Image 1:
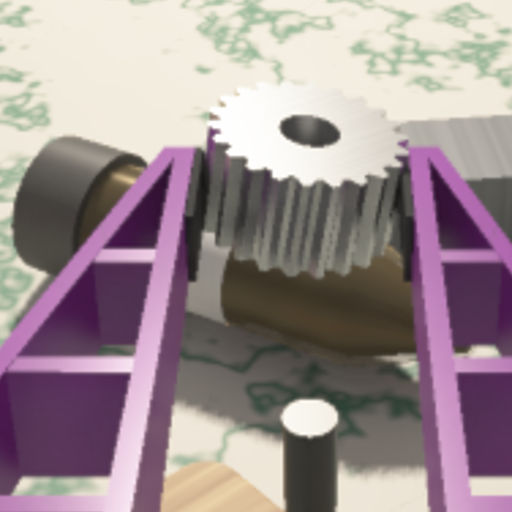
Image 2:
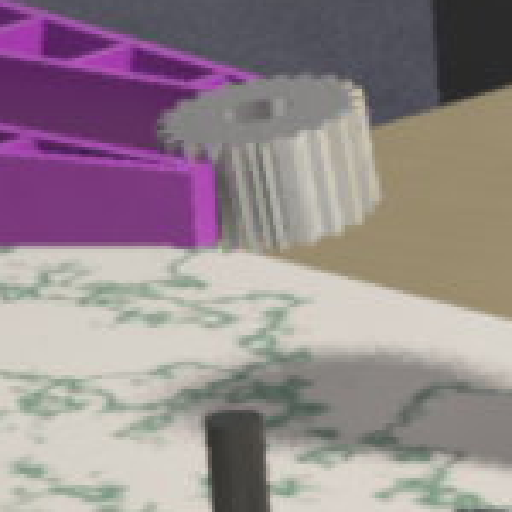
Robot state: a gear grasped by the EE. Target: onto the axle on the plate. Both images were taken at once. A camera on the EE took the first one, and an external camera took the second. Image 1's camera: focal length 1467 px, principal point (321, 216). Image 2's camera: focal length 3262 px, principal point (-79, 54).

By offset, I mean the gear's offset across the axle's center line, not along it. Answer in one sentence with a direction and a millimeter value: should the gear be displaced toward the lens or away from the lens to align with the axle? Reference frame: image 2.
It should be displaced 3 mm away from the lens.
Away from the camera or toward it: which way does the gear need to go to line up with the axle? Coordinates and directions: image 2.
away
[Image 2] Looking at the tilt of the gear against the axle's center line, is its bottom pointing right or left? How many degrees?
Right, 6°
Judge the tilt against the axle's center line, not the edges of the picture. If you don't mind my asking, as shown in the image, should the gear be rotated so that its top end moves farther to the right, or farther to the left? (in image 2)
Its top end should move 6° farther to the right.
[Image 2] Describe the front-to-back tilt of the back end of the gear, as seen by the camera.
Leaning toward the camera
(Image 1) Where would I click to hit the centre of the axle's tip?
(309, 417)
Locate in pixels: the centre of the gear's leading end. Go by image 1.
(294, 219)
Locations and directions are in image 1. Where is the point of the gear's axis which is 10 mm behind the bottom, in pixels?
(307, 143)
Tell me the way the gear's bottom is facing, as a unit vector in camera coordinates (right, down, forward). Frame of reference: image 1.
[-0.15, 0.82, 0.55]
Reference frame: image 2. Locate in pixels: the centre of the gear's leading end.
(277, 212)
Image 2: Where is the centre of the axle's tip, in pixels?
(233, 418)
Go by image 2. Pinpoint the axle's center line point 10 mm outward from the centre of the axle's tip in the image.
(226, 329)
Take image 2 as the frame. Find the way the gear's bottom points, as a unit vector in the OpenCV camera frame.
[0.20, 0.94, 0.29]
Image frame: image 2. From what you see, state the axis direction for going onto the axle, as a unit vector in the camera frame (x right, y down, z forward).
[0.10, 0.98, 0.19]
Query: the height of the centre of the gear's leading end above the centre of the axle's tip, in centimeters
2.3 cm
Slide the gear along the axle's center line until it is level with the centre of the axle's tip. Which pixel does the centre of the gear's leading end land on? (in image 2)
(293, 422)
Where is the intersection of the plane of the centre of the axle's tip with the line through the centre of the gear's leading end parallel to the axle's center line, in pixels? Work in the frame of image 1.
(296, 379)
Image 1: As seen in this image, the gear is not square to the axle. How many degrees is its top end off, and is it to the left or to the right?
9 degrees, to the right
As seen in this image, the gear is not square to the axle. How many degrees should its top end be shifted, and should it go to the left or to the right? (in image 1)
9 degrees, to the left
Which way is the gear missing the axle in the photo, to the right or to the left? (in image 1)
It's missing it to the left.
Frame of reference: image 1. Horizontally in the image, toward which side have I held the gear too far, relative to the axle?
The left.
